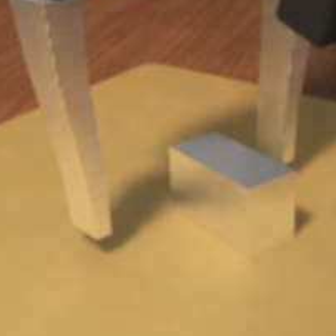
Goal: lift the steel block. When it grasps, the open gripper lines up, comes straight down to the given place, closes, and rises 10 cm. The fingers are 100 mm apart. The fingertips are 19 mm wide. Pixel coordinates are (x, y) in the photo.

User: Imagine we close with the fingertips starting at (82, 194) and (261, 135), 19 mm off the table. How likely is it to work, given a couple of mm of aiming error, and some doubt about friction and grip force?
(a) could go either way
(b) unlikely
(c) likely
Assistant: a
